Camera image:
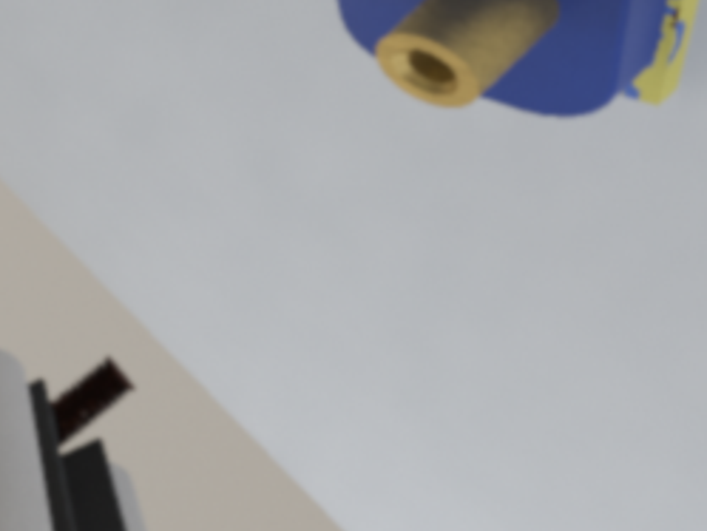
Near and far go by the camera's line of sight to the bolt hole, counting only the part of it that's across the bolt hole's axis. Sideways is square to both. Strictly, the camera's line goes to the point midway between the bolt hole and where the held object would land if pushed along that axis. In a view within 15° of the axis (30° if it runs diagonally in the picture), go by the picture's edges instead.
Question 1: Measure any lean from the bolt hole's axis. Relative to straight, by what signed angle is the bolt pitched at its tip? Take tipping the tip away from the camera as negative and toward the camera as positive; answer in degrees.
+7°
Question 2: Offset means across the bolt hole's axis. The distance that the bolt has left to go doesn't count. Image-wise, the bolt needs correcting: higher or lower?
Higher
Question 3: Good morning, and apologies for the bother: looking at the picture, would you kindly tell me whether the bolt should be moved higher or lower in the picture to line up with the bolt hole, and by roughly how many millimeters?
Higher, by 1 mm
